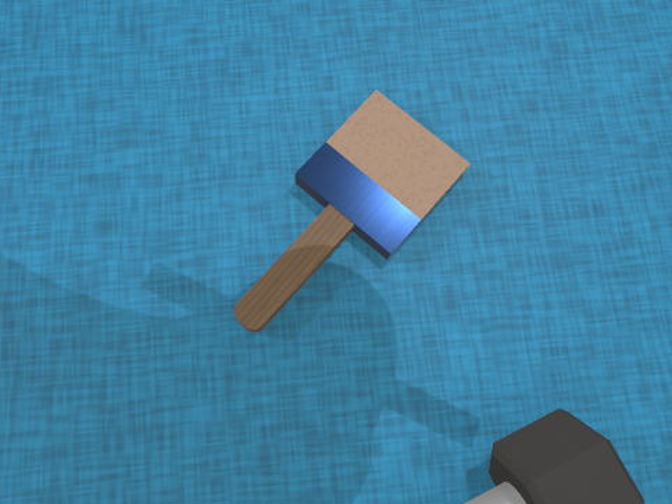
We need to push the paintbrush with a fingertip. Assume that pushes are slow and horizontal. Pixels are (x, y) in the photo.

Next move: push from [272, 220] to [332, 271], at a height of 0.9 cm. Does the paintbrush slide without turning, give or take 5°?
No
